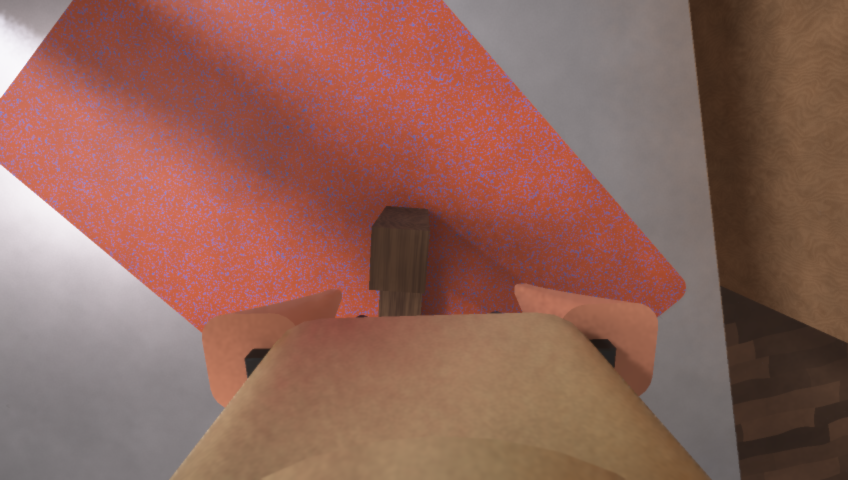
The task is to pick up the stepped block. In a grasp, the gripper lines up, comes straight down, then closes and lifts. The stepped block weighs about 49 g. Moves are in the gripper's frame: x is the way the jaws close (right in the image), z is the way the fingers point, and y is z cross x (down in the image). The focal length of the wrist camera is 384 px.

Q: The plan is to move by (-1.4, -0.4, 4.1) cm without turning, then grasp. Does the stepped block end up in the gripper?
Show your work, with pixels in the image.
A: Open fingertips: (330, 258) and (468, 254)
Their height above the table: 5.3 cm
Way in: clear.
The fingers overlap it by 1.6 cm from their tips.
Width at the pads: 2.6 cm
Once gripped, the pads press on it about 5° from head-on.
Weight: about 49 g
Center of mass: (402, 265), 1.3 cm horizontally from the middle of where it's gripped
The pads can hold that.
Answer: Yes.
